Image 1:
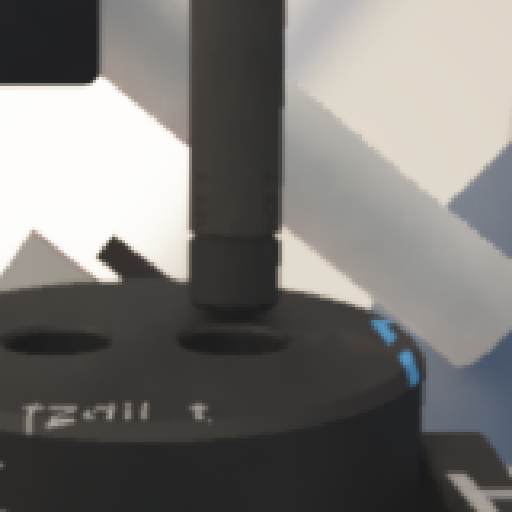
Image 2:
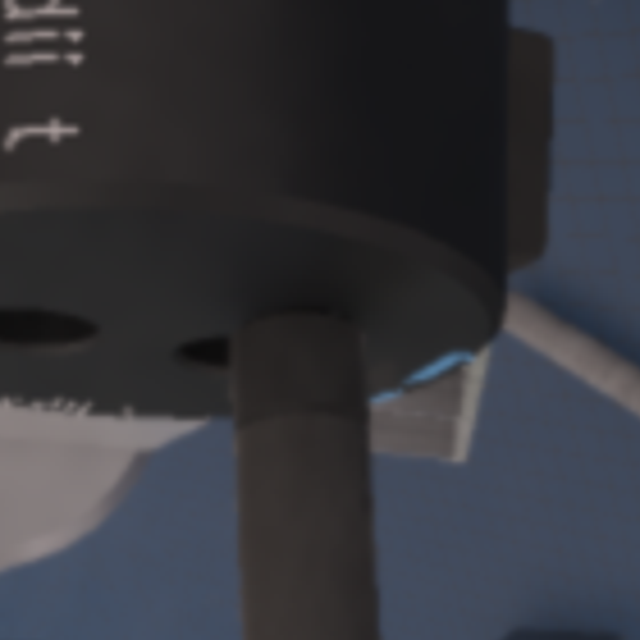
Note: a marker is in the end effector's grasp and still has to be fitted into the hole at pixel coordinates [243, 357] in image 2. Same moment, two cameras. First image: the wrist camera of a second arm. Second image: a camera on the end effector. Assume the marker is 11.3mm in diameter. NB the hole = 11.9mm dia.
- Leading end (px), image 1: (233, 308)
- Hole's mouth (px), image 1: (232, 339)
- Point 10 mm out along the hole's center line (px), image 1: (234, 250)
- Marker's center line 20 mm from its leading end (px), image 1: (235, 141)
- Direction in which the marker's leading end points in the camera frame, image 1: [-0.01, 0.99, 0.12]
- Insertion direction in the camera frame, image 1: [0.00, 0.97, 0.24]
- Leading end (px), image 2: (297, 330)
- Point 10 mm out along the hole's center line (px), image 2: (243, 468)
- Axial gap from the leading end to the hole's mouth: 0.7 mm
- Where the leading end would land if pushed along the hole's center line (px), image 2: (297, 322)
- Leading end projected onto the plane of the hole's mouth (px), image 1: (232, 313)

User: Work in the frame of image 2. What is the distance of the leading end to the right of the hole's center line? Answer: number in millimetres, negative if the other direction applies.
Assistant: 4.6

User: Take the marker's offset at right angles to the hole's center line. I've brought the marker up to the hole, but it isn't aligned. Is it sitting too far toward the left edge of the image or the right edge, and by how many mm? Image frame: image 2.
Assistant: The right edge, 4.6 mm

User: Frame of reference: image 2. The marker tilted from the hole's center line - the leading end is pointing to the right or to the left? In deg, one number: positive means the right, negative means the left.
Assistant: -2.6

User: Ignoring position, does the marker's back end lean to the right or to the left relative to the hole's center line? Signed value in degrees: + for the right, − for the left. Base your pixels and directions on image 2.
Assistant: 2.6

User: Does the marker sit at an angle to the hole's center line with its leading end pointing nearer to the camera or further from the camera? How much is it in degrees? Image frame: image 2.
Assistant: Further, 6.2°

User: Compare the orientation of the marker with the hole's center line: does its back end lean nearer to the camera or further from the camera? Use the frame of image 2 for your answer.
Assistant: Nearer

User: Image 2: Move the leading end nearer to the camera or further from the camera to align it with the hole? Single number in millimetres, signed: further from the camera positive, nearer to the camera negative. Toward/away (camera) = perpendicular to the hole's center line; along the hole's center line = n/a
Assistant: 10.6

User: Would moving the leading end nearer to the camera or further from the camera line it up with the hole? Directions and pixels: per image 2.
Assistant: Further
